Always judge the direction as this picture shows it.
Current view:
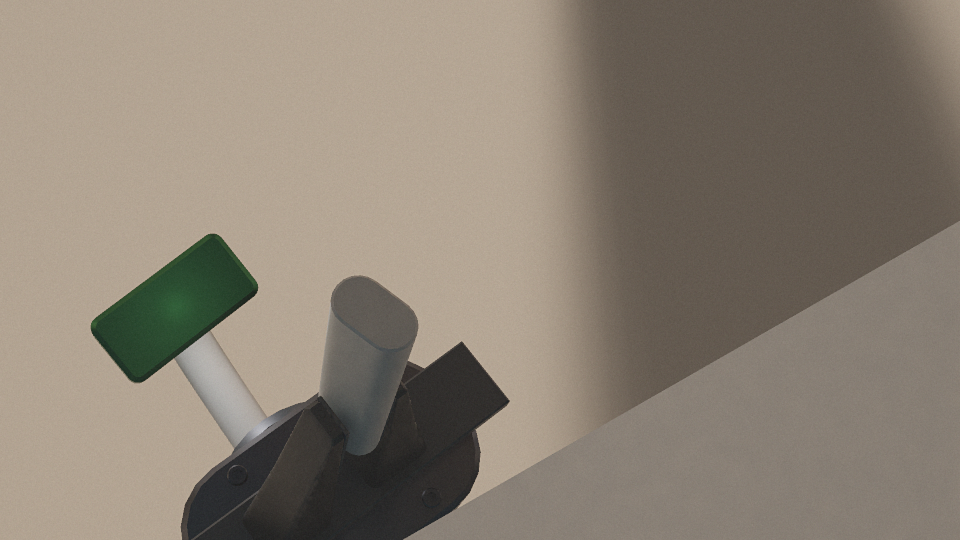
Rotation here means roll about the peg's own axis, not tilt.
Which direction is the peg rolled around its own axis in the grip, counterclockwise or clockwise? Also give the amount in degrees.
Counterclockwise, 15 degrees
